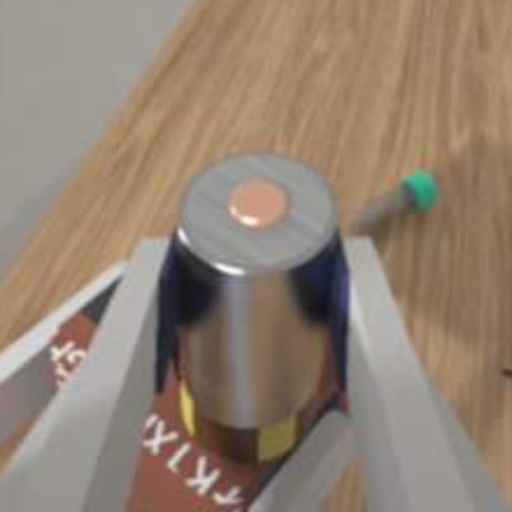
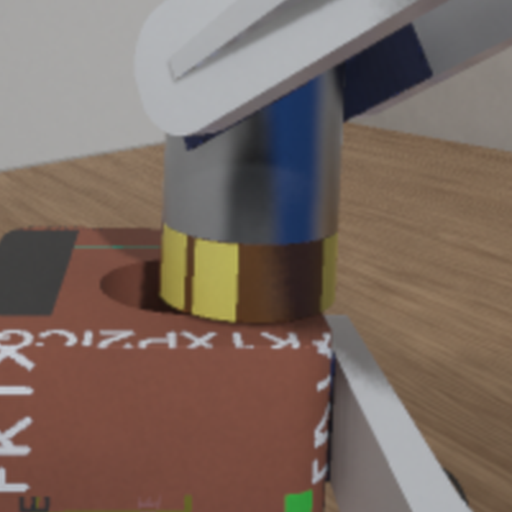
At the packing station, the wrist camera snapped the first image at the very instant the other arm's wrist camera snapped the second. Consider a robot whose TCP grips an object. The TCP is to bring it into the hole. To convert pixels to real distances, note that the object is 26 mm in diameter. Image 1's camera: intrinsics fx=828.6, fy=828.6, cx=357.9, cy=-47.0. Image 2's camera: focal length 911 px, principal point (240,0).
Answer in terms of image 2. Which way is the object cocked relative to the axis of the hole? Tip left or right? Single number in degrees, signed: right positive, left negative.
0
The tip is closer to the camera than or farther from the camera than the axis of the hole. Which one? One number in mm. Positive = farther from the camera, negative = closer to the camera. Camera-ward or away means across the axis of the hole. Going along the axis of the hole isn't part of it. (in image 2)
-5.5
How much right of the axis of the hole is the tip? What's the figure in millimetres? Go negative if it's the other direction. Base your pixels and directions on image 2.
8.9
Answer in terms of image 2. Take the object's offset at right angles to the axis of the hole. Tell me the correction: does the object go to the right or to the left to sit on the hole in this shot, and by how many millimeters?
To the left, 8.9 millimeters
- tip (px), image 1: (251,394)
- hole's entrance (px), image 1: (240,348)
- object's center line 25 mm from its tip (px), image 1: (254,307)
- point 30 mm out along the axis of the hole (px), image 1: (243,245)
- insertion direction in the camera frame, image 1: [-0.09, 0.87, 0.49]
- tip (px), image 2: (246,293)
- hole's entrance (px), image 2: (187,284)
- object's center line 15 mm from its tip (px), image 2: (251,191)
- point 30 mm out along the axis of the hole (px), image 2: (196,88)
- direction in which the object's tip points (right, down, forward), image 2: [-0.04, 1.00, 0.00]
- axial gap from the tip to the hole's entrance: 0.7 mm
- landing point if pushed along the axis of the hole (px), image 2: (246,298)
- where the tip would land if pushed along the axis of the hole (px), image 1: (251,396)
